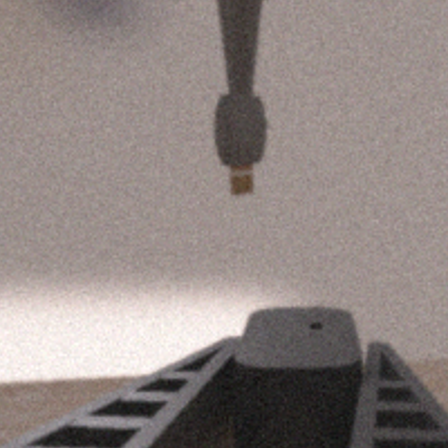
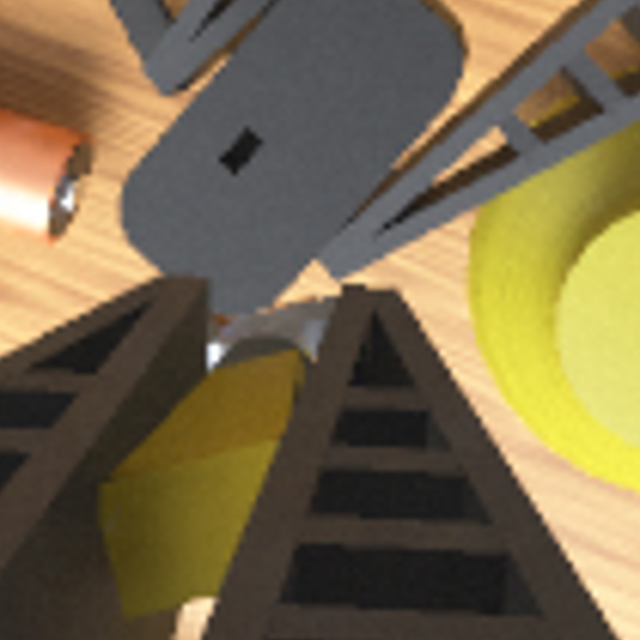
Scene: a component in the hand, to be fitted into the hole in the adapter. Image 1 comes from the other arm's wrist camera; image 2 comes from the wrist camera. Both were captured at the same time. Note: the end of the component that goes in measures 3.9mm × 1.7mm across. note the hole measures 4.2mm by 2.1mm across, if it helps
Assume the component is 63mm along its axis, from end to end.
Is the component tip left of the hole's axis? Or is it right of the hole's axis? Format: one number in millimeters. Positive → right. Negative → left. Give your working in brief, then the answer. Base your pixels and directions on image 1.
Tip at (242, 193), hole at (316, 326)
Gap along the axis ≈ 21.6 mm
Pushed straight in, it lands at (242, 322)
Its miss has a component of 74.2 px left
Scale that way ≈ 6.04 px/mm
Offset = 74.2 / 6.04 = 12.3 mm
=> -12.3

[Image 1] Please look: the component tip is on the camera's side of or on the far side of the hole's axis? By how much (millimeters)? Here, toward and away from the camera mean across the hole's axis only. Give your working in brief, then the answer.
Tip at (242, 193), hole at (316, 326)
Gap along the axis ≈ 21.6 mm
Pushed straight in, it lands at (242, 322)
Its miss has a component of 5.0 px away from the camera
Scale that way ≈ 1.52 px/mm
Offset = 5.0 / 1.52 = 3.3 mm
=> far side, 3.3 mm

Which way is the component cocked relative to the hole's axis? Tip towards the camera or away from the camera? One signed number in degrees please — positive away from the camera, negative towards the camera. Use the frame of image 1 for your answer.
5
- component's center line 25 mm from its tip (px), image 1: (240, 35)
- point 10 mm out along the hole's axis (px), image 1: (317, 266)
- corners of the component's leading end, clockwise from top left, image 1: (229, 194), (245, 192), (253, 193), (238, 195)
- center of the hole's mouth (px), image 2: (241, 150)
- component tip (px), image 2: (295, 310)
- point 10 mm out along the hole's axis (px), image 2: (223, 166)
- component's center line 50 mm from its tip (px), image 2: (233, 461)
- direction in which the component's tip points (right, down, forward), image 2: [-0.06, 0.00, 1.00]
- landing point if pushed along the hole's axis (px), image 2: (324, 258)
